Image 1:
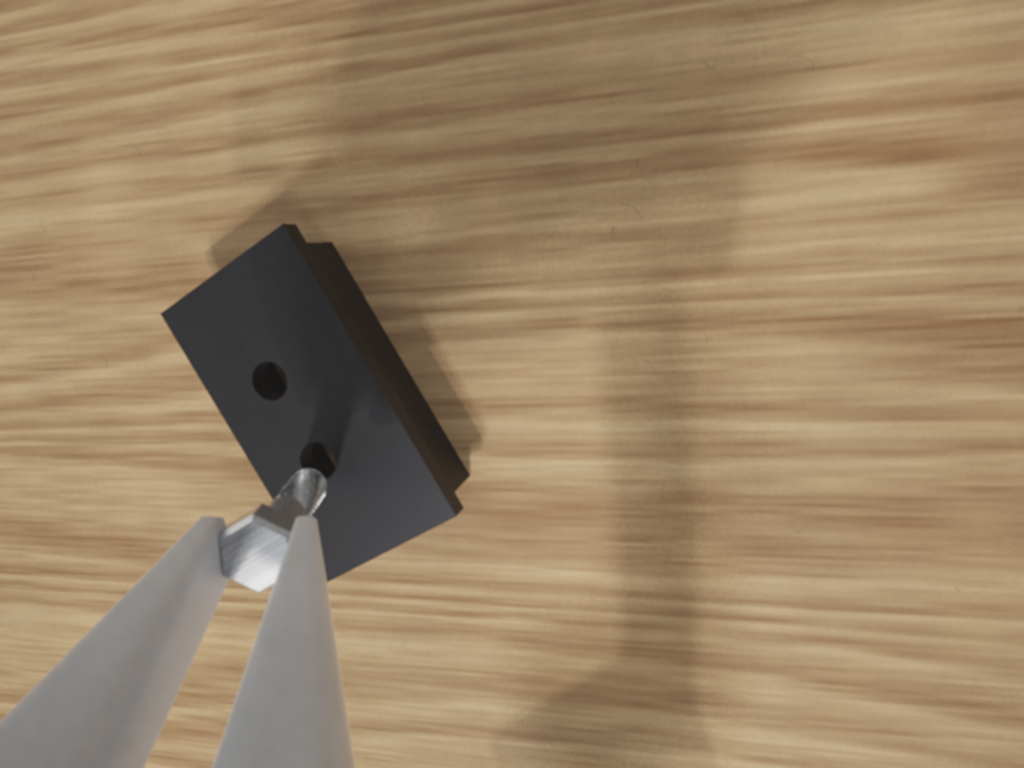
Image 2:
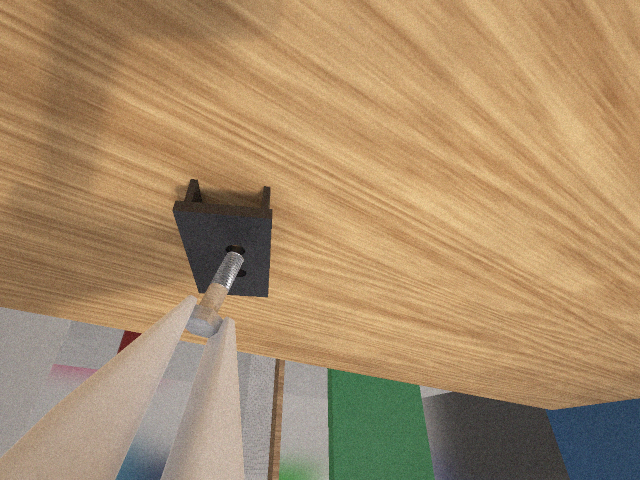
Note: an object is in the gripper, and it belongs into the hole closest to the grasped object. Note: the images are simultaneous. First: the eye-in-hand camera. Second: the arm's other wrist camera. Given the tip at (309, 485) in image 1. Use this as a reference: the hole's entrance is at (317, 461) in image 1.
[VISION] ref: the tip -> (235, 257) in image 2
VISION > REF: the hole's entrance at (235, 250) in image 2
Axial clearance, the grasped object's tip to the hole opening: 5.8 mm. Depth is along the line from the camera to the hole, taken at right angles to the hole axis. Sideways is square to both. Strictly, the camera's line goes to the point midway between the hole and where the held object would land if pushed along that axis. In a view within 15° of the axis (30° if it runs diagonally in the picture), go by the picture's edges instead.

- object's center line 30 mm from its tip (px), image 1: (265, 542)
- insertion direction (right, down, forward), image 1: [0.25, -0.19, 0.95]
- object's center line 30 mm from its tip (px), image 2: (204, 315)
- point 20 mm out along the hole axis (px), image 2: (228, 290)
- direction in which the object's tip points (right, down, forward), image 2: [0.21, -0.69, 0.69]
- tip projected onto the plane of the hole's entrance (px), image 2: (237, 246)
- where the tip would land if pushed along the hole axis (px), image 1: (322, 476)
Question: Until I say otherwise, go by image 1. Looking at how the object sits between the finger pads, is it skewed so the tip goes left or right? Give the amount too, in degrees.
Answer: 0 degrees
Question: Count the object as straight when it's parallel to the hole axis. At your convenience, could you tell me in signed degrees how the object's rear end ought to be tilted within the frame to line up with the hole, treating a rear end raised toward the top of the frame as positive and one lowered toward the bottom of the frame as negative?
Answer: +8°
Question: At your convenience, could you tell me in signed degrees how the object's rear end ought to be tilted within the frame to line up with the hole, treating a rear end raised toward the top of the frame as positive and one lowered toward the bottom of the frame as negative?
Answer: +8°
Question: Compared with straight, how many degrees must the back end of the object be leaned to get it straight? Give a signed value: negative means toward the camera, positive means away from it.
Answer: +13°
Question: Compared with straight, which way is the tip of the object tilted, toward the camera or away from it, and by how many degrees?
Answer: Away from the camera, 13°
